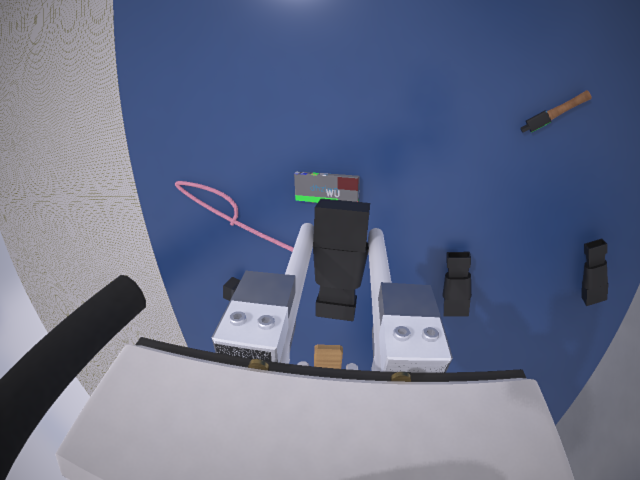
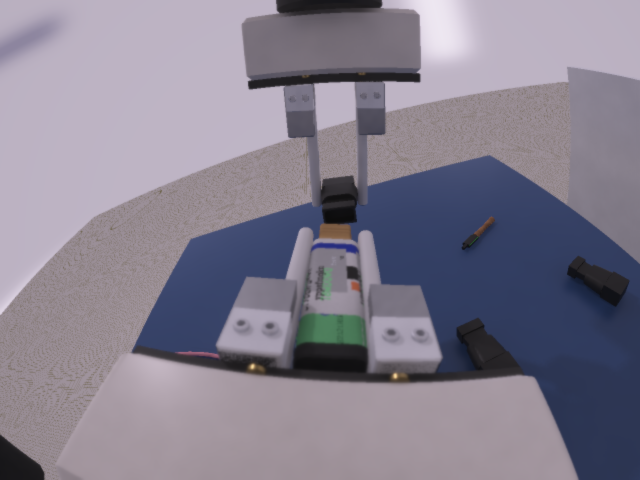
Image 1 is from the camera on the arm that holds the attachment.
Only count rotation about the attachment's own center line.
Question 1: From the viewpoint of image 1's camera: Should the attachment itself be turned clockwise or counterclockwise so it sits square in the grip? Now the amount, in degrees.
Counterclockwise, 5.3°
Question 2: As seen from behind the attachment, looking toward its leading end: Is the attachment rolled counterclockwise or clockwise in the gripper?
Clockwise
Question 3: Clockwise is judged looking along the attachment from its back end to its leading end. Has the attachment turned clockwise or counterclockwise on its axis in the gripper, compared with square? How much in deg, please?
Clockwise, 5.3°
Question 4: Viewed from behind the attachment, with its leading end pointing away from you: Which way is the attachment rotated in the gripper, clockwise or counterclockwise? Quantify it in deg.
Clockwise, 5.3°
